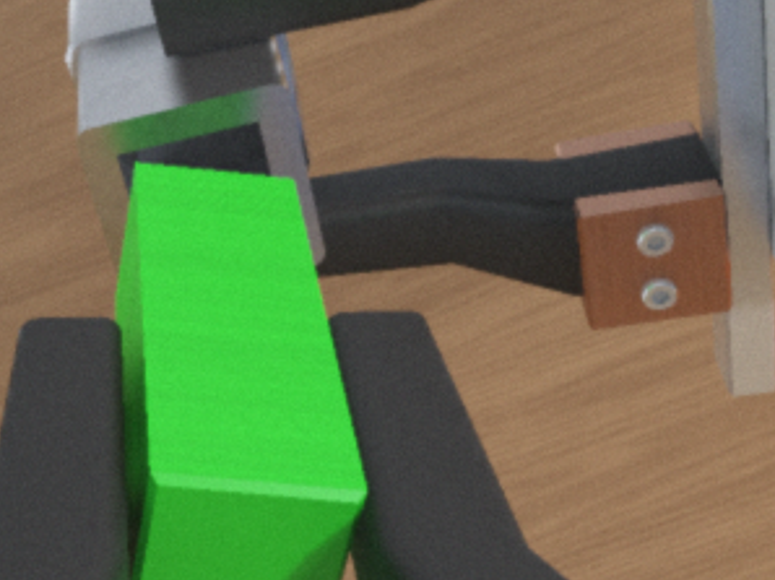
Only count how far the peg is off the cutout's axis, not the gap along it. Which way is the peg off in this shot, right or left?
It's off to the left.
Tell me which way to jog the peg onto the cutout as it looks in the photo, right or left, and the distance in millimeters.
Right, 1 millimeter
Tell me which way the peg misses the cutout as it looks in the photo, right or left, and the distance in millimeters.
Left, 1 millimeter
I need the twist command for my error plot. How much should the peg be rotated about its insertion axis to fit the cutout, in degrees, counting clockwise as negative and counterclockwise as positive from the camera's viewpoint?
22°
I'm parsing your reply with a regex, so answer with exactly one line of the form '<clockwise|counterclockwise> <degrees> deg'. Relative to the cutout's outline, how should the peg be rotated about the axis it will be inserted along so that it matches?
counterclockwise 22 deg
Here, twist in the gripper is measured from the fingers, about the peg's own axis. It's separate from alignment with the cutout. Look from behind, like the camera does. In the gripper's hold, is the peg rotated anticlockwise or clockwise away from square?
It's rotated clockwise by 8 degrees.
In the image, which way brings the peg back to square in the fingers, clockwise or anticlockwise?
anticlockwise
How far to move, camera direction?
5 mm away from the camera.
